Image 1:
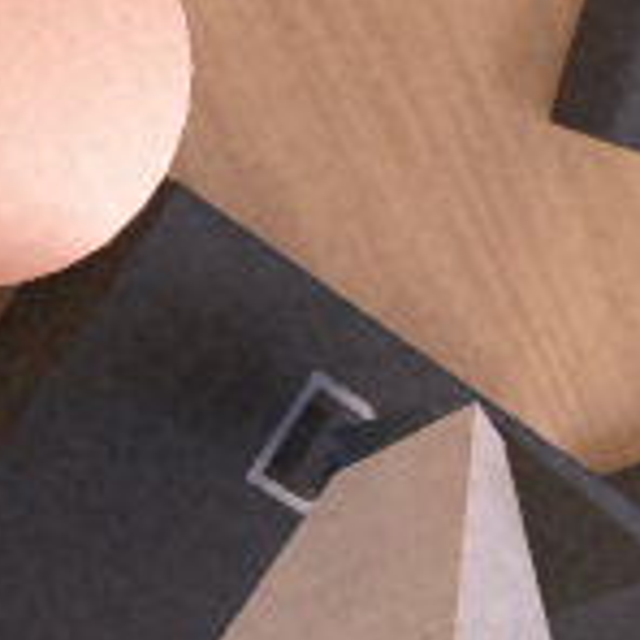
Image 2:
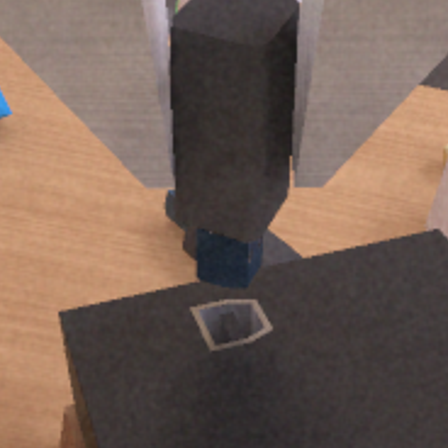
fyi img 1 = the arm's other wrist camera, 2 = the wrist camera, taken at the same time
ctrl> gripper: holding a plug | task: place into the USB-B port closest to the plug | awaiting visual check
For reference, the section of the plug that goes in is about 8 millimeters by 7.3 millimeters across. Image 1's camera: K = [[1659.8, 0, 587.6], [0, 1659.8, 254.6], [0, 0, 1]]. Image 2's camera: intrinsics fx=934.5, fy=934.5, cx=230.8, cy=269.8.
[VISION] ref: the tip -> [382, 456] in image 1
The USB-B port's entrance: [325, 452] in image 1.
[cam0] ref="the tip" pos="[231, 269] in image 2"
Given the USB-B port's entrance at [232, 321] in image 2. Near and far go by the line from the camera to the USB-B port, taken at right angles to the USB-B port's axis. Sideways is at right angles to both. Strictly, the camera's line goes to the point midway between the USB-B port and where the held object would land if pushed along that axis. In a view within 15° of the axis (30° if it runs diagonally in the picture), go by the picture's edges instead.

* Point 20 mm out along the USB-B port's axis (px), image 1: [427, 510]
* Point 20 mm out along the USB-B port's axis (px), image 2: [228, 206]
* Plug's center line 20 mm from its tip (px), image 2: [233, 158]
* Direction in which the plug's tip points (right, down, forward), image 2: [-0.01, 0.72, 0.69]
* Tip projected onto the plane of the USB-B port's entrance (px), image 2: [232, 312]
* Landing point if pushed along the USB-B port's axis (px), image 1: [344, 436]

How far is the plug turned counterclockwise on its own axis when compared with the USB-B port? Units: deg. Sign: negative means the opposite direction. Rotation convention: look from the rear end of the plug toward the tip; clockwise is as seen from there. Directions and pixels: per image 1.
-42

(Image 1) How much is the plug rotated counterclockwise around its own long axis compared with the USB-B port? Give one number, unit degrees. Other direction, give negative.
-42

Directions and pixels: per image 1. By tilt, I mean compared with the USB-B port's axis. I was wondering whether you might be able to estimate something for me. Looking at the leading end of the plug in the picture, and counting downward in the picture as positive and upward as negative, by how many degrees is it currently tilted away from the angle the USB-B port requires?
-8°

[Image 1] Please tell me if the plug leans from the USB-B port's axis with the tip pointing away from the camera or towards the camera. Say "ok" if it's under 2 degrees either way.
ok

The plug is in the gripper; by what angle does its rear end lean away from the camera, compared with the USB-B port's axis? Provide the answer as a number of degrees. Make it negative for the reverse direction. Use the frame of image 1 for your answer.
-1

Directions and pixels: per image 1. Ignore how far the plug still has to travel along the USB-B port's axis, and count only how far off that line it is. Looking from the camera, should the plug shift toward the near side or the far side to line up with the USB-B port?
Near side

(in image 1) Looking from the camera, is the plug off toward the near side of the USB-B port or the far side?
Far side

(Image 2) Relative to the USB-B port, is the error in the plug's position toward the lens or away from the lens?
Away from the lens
